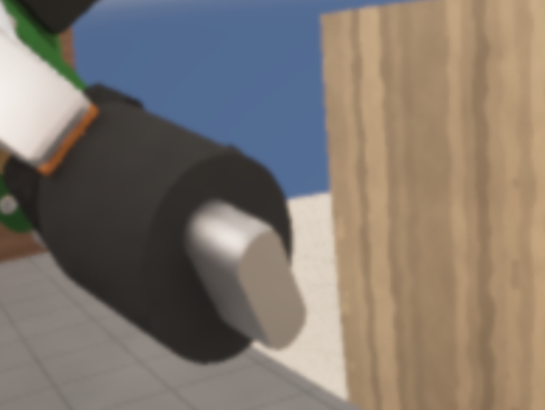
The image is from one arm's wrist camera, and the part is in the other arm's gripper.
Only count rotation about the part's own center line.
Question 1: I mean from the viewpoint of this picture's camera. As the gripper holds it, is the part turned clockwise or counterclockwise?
clockwise

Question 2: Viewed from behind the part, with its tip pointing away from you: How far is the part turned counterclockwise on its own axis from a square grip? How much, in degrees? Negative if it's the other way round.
14

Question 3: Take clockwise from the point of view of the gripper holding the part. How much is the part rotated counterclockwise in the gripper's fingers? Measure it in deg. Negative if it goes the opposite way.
14

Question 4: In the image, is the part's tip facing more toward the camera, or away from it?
toward
